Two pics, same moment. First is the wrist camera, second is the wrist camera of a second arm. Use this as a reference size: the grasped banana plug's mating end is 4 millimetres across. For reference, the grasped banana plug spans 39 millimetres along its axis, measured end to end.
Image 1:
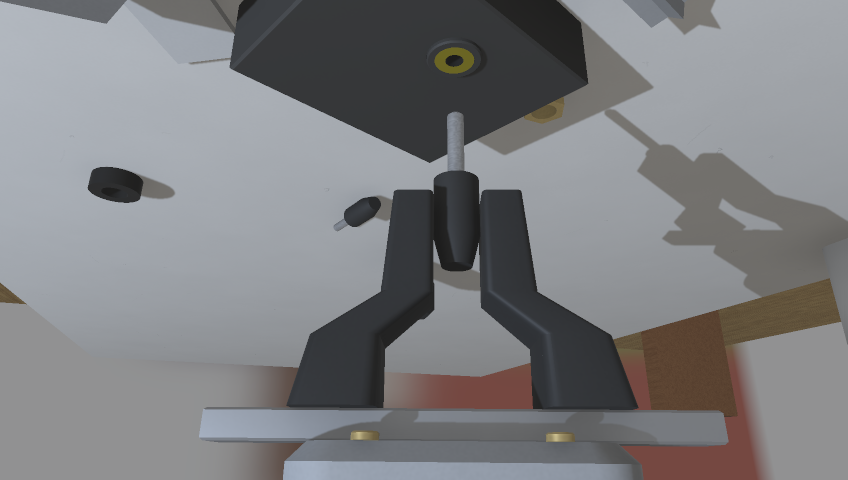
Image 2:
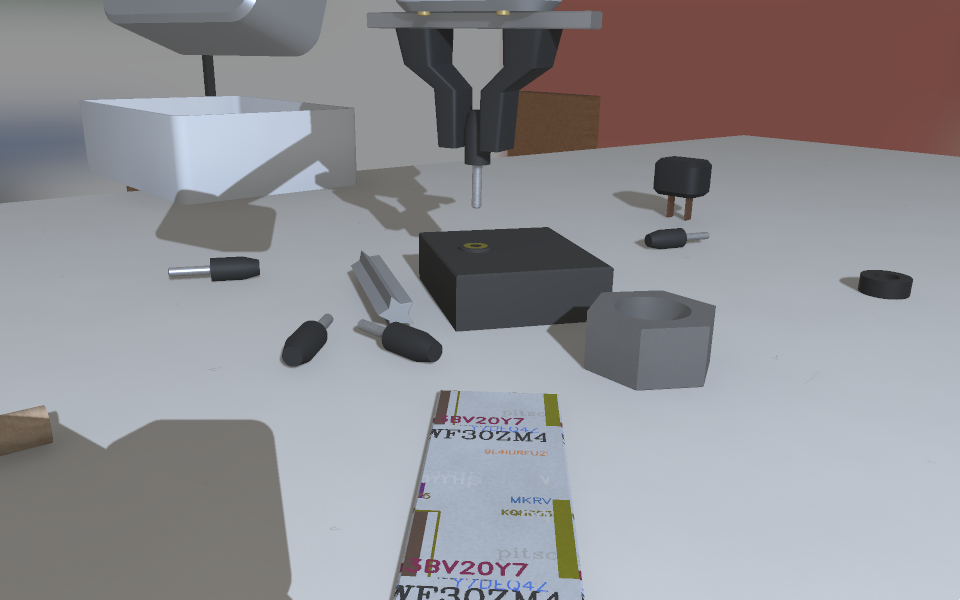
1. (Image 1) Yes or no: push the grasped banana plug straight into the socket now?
Yes. It's lined up and straight, so slide it straight in.
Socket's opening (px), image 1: [454, 60]
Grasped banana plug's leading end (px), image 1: [455, 114]
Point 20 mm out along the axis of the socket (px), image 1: [455, 129]
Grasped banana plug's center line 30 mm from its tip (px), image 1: [456, 228]
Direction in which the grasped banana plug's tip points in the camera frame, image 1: [0.01, -0.93, 0.36]
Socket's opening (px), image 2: [475, 245]
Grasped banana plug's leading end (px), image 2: [476, 207]
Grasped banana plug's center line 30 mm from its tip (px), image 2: [478, 133]
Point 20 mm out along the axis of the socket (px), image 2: [476, 197]
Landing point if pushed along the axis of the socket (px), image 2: [475, 245]
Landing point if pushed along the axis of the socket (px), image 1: [454, 61]
